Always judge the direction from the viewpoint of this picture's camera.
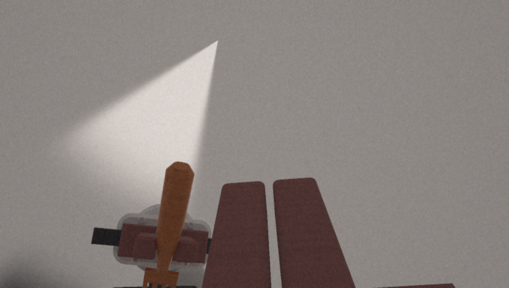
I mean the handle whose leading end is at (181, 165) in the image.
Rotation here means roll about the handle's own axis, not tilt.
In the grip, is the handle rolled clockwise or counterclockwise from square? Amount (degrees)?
5° clockwise
